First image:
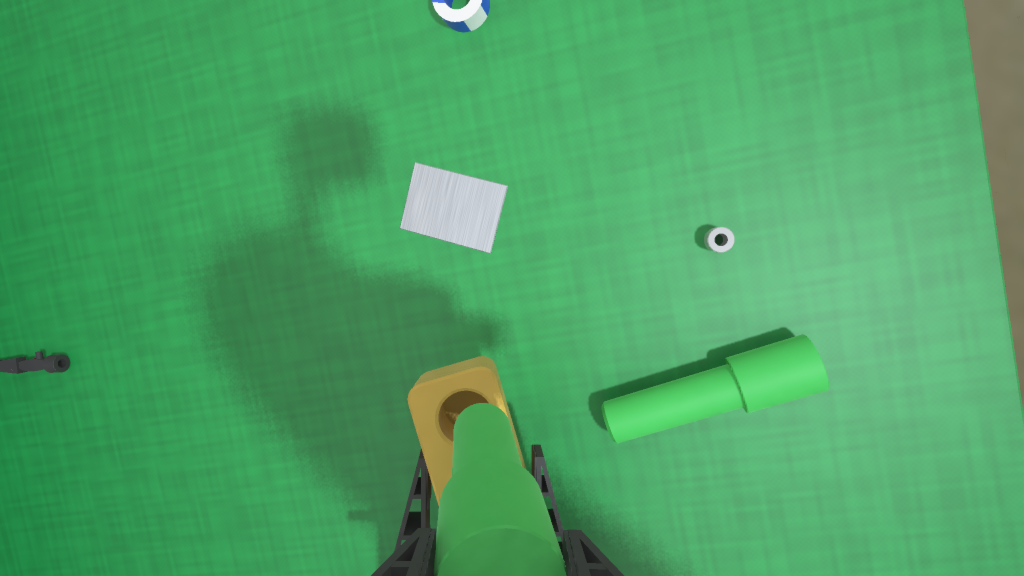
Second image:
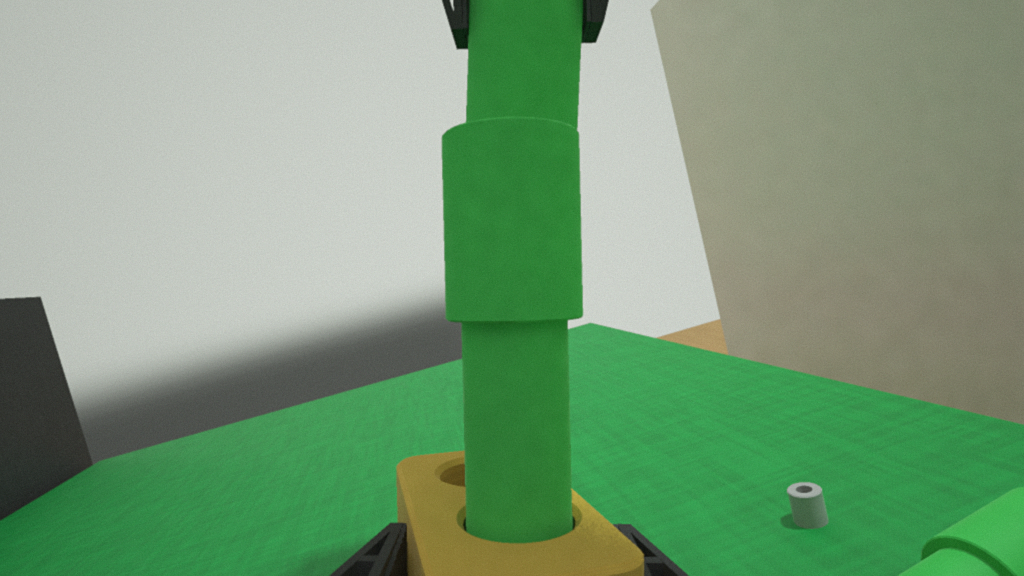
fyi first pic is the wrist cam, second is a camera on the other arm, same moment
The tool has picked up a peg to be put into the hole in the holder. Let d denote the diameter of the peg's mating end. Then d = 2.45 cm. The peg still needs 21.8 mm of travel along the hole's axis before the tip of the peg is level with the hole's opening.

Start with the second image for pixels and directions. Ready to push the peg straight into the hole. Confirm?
No. Tilt the peg's tail end 3° left and 3° away from the camera, pivoting on its tip. Shift the peg 8 mm left and 1 mm toward the camera. Then push it straight in.
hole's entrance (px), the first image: x=465, y=418
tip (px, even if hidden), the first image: x=482, y=429
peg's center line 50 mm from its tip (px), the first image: x=487, y=476
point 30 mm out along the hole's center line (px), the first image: x=462, y=437
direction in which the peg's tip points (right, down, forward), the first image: [-0.08, -0.08, 0.99]
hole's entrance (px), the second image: x=484, y=469
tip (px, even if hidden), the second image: x=511, y=393
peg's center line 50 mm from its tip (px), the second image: x=518, y=220
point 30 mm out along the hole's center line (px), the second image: x=482, y=366
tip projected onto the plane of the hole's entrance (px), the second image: x=513, y=467
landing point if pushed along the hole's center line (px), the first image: x=483, y=416
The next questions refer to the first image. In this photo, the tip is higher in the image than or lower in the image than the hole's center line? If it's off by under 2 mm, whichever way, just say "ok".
ok
